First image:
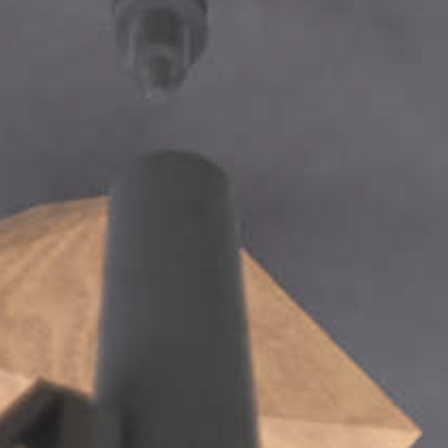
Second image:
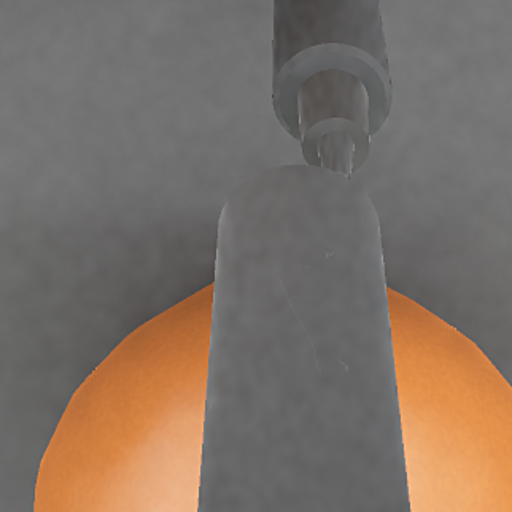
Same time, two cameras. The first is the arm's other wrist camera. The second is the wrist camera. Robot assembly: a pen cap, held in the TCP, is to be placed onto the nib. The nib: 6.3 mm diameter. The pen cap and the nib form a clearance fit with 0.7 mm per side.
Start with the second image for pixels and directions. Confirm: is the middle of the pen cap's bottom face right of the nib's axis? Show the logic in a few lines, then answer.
Leading end at (299, 231), nib at (338, 181)
Gap along the axis ≈ 11.5 mm
Pushed straight on, it lands at (297, 147)
Its miss has a component of 38.9 px left
Scale that way ≈ 12.65 px/mm
Offset = 38.9 / 12.65 = 3.1 mm
Answer: no
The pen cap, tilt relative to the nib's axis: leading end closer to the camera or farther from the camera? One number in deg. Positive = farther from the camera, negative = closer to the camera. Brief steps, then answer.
Leading end at (299, 231)
20 mm back along its center line: (302, 426)
If it were straight, that would be at (302, 426)
The difference has a component of 0.0 px closer to the camera
At about 12.6 px/mm, that's 0.0 / 12.6 = 0.0 mm
Its tail end leans asin(0.0 / 20) = 0° that way
Answer: 0
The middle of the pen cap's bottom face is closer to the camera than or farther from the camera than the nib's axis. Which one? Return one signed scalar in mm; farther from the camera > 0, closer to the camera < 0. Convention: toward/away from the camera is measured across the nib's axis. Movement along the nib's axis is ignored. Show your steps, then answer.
The second image: leading end at (299, 231), nib at (338, 181)
The first image: leading end at (172, 201), nib at (158, 96)
Let g be the gap along the axis, d the offset away from the second image's camera, and s the offset to the right in the second image
s ≈ -3.1 mm
In the second image it looks 3.3 mm out along the axis: 0.54 g + 0.84 d + 0.02 s = 3.3
In the first image it looks 9.4 mm out along the axis: 0.49 g - 0.78 d - 0.39 s = 9.4
Solving: g = 11.4 mm, d = -3.3 mm
Answer: -3.3
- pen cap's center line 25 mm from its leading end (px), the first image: (174, 409)
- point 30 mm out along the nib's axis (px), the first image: (157, 301)
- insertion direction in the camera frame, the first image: [-0.06, -0.59, 0.81]
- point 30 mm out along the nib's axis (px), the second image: (355, 446)
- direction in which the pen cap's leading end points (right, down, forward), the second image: [-0.06, -0.59, 0.81]
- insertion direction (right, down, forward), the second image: [-0.06, -0.59, 0.81]
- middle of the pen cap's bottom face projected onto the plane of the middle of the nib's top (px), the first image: (171, 134)
